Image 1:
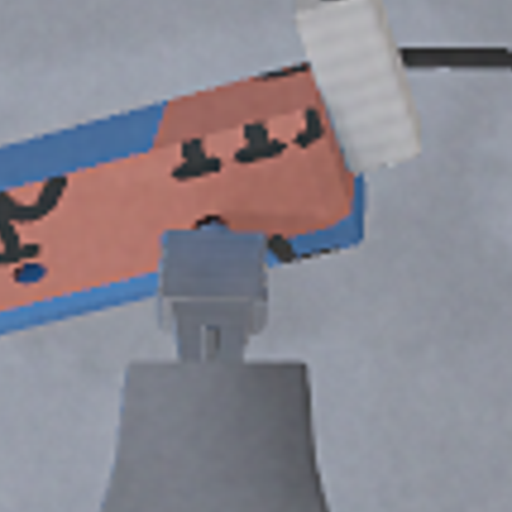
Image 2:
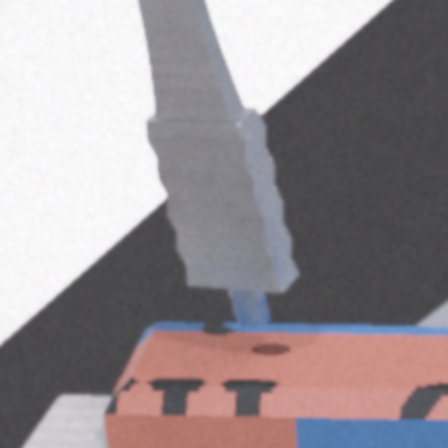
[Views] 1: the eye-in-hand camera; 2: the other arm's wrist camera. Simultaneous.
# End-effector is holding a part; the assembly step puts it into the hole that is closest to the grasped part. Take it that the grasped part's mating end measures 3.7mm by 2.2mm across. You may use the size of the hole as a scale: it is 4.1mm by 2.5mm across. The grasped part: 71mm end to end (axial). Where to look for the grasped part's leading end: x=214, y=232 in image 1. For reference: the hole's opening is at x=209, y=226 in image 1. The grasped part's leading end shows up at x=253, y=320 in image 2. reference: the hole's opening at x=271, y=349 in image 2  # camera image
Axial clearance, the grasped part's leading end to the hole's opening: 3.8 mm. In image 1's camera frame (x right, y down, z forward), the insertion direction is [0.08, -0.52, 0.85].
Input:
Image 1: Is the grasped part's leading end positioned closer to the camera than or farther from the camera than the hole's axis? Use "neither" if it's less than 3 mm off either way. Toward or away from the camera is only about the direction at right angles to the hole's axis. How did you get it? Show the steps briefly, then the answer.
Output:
Image 1: tip at x=214, y=232, hole at x=209, y=226
Image 2: tip at x=253, y=320, hole at x=271, y=349
Let g be the gap along the axis, d the offset away from image 1's camera, and s the offset to the right in image 1
s ≈ 0.7 mm
In image 1 it looks 0.5 mm out along the axis: 0.47 g + 0.88 d = 0.5
In image 2 it looks 3.0 mm out along the axis: 0.87 g + 0.36 d + 0.33 s = 3.0
Solving: g = 3.8 mm, d = -1.5 mm
So: neither

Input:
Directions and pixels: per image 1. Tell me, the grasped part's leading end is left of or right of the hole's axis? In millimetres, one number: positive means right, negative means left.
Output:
0.7

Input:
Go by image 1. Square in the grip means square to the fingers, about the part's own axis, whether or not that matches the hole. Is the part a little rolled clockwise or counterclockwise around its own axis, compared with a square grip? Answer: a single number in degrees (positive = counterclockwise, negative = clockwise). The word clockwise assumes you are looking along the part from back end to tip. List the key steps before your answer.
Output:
Across its tip, its midline runs from x=196, y=232 to x=231, y=232
Square in the fingers, that would run from x=196, y=232 to x=231, y=232
So it's rolled about 0°
So: 0

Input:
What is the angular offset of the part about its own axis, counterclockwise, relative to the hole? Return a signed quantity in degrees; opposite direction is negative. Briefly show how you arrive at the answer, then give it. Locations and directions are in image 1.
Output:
Across its tip, its midline runs from x=196, y=232 to x=231, y=232
Matched to the hole, that would run from x=197, y=237 to x=230, y=227
So it's rolled about 19° clockwise
So: -19

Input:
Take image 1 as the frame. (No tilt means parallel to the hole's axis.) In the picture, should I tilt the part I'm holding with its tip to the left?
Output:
No

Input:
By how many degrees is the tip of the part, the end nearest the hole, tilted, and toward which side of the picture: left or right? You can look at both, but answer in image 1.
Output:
4° to the left

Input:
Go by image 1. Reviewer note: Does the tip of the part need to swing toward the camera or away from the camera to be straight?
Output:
The tip needs to swing 7° toward the camera.

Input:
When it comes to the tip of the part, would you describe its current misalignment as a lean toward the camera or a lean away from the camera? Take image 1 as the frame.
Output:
Away
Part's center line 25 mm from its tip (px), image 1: x=211, y=328
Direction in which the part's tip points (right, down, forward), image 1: [-0.03, -0.43, 0.90]
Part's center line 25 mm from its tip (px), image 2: x=192, y=82
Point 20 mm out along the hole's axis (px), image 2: x=256, y=164
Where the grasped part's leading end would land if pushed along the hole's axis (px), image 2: x=256, y=354
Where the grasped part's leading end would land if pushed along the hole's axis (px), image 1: x=218, y=216

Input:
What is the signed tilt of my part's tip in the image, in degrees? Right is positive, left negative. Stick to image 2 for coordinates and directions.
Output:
8°

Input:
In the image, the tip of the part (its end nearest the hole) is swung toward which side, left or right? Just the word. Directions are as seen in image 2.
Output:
right
